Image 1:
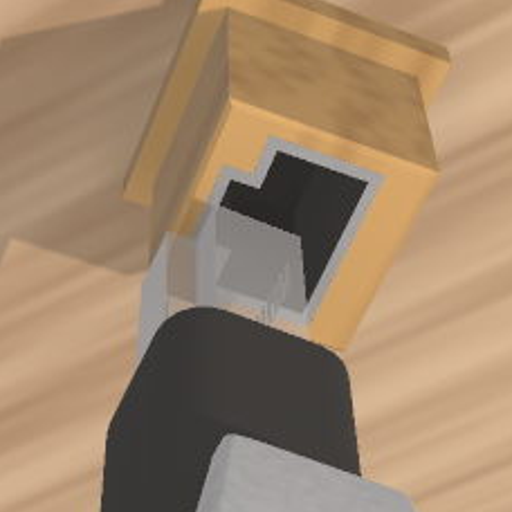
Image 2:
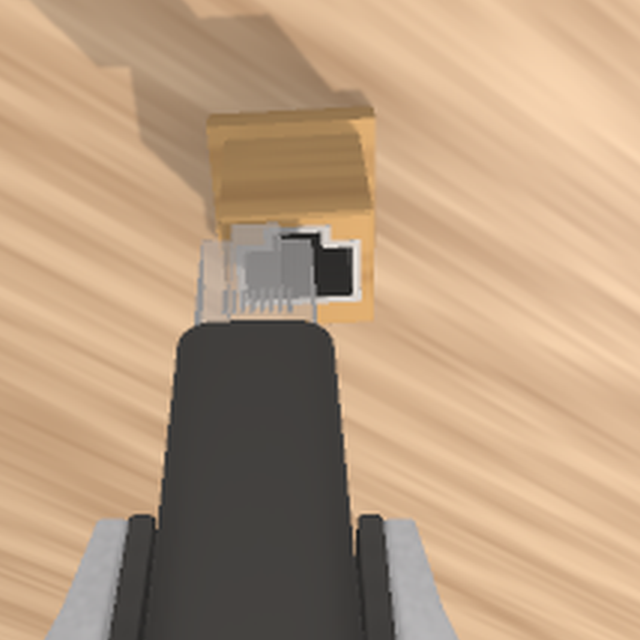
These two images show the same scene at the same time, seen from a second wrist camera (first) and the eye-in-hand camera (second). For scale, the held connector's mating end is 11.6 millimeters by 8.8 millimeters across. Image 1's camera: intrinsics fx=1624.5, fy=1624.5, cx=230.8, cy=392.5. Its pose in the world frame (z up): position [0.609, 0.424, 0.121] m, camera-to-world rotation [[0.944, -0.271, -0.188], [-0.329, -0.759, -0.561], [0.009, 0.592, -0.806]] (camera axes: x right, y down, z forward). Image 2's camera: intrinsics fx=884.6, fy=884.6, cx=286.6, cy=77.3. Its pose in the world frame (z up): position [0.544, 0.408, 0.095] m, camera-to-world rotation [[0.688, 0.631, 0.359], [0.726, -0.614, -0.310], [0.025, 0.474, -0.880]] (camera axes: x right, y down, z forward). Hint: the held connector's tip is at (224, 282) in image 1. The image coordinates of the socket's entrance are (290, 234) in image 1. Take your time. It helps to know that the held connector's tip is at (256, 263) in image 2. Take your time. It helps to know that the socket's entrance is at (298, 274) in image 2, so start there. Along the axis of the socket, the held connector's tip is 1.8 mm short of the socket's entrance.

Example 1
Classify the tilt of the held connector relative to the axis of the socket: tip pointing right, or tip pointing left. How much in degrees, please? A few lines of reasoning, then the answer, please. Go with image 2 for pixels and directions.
Tip at (256, 263)
30 mm back along its center line: (255, 517)
If it were straight, that would be at (254, 516)
The difference has a component of 0.7 px right
At about 12.83 px/mm, that's 0.7 / 12.83 = 0.1 mm
Its tail end leans asin(0.1 / 30) = 0° that way
Final answer: 0°
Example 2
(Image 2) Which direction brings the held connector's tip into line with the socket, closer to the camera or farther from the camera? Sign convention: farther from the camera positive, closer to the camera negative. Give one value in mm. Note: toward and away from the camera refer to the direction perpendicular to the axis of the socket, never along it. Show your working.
Image 2: tip at (256, 263), socket at (298, 274)
Image 1: tip at (224, 282), socket at (290, 234)
Let g be the gap along the axis, d the offset away from image 2's camera, and s the offset to the right in image 2
s ≈ -4.6 mm
In image 2 it looks -1.4 mm out along the axis: 0.65 g + 0.76 d + 0.03 s = -1.4
In image 1 it looks -5.0 mm across the axis (right is positive): 0.88 d + 0.47 s = -5.0
Solving: g = 1.8 mm, d = -3.2 mm
Final answer: 3.2
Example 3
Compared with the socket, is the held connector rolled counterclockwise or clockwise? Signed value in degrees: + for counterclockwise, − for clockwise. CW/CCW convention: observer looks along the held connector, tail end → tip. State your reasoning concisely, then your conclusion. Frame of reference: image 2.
Across its tip, its midline runs from (203, 264) to (310, 262)
Matched to the socket, that would run from (203, 266) to (310, 260)
So it's rolled about 3° clockwise
Final answer: -3
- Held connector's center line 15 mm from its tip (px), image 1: (226, 406)
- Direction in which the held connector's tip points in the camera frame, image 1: [-0.01, -0.59, 0.81]
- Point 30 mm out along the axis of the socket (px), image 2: (312, 520)
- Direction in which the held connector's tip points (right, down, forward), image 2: [-0.03, -0.48, 0.88]
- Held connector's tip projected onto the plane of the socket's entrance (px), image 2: (257, 252)
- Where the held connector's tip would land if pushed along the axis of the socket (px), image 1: (224, 269)
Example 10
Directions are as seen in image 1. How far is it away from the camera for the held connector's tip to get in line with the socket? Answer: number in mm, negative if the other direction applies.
-2.7
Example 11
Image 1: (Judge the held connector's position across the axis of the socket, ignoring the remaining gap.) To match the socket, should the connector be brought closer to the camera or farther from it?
Closer
